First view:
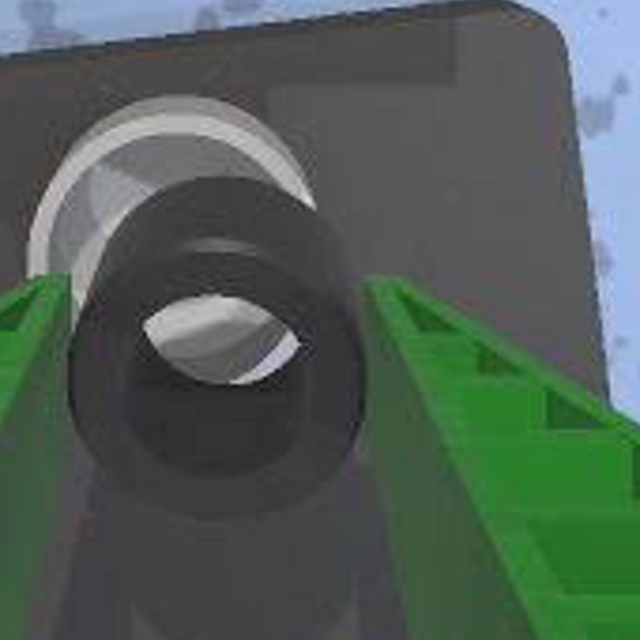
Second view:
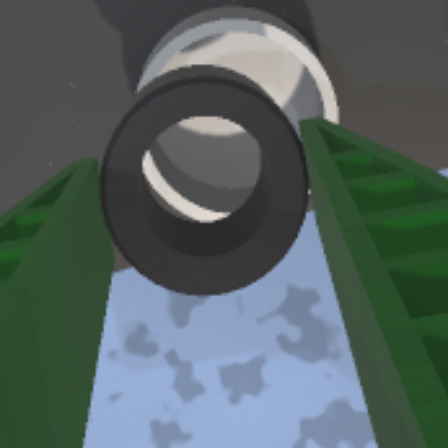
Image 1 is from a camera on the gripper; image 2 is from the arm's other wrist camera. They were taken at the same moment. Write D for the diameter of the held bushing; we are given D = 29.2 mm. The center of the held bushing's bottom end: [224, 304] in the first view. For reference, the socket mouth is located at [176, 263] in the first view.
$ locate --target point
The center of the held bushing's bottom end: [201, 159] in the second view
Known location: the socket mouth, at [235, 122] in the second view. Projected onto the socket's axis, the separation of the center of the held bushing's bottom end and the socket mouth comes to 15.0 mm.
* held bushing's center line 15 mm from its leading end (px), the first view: [216, 376]
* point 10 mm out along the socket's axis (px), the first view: [173, 290]
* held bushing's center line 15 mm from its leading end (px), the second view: [204, 182]
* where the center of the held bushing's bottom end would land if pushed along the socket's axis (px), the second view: [202, 130]
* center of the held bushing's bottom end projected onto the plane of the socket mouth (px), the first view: [224, 261]
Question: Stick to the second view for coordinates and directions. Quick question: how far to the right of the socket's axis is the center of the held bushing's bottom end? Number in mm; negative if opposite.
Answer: -5.7
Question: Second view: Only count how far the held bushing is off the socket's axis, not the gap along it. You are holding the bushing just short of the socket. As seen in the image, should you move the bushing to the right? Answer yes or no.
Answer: Yes
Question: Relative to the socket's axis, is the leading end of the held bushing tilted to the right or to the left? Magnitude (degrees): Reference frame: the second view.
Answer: left, 2.2 degrees
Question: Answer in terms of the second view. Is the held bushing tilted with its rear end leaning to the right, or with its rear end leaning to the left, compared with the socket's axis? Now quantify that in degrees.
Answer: right, 2.2 degrees
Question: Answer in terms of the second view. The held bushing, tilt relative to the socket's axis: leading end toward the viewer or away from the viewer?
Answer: away
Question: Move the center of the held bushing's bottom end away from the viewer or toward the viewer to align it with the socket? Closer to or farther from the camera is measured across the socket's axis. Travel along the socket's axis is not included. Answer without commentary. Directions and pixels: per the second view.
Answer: toward
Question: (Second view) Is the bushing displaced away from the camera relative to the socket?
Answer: Yes
